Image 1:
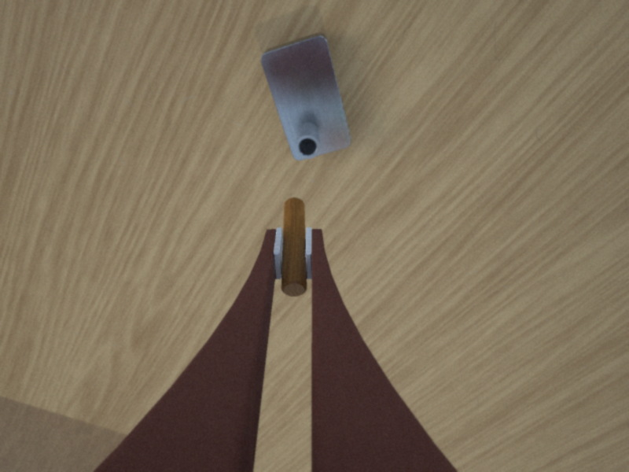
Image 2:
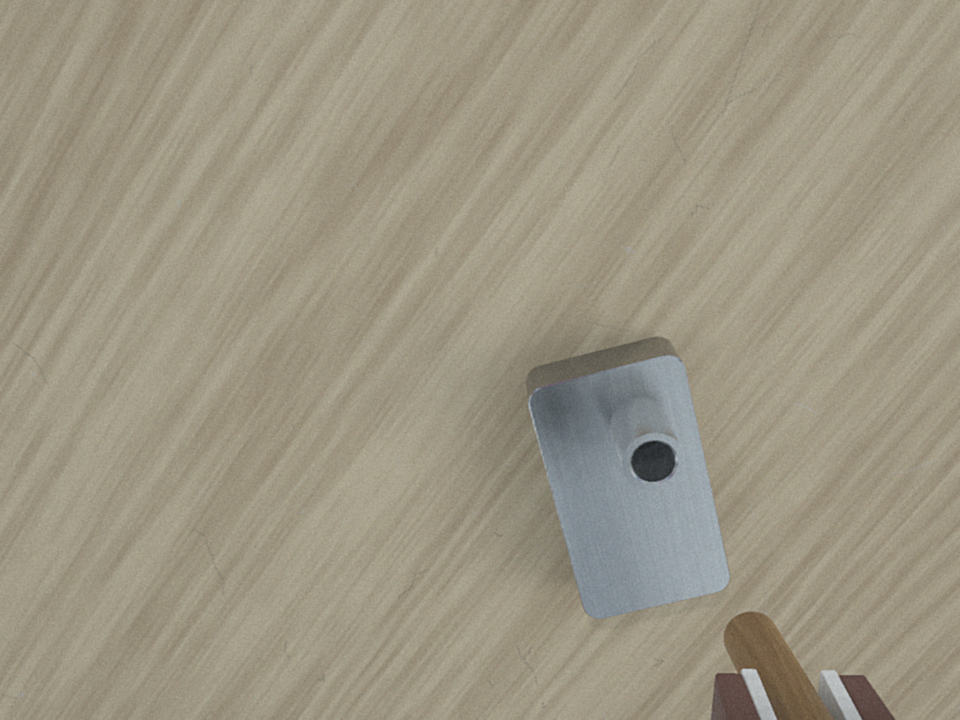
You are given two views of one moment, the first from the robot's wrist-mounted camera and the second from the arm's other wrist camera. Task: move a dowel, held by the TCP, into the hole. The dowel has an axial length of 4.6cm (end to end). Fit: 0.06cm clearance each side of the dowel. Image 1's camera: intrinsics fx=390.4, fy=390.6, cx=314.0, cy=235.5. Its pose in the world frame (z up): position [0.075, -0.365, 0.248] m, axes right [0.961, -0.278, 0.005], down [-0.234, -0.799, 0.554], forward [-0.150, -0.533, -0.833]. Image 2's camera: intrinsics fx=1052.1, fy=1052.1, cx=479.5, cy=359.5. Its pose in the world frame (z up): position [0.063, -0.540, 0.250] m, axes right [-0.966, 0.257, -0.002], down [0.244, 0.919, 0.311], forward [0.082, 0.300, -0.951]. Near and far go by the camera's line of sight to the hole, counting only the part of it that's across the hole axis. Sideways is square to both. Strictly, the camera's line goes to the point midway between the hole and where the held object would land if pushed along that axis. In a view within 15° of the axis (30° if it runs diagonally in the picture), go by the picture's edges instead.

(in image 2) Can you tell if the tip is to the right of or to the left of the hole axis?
Right
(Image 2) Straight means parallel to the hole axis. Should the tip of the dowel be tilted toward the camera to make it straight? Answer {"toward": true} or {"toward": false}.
{"toward": true}
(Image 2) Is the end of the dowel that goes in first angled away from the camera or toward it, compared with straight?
away
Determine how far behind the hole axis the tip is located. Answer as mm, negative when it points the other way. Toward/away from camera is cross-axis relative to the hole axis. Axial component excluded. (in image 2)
2
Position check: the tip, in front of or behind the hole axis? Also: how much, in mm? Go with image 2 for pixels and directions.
Behind, 2 mm
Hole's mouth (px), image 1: (307, 147)
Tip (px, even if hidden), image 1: (294, 204)
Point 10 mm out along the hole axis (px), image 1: (307, 154)
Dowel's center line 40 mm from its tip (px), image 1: (294, 277)
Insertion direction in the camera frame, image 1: [0.00, -0.55, 0.83]
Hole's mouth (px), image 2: (653, 462)
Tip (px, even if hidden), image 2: (749, 635)
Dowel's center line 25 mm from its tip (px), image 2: (791, 710)
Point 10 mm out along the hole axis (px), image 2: (661, 481)
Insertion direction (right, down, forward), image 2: [0.00, -0.31, 0.95]
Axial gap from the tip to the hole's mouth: 67 mm
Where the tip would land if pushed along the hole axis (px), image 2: (676, 464)
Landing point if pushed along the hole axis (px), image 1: (298, 146)
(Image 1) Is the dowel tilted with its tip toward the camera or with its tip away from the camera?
It's tilted 9° with its tip toward the camera.
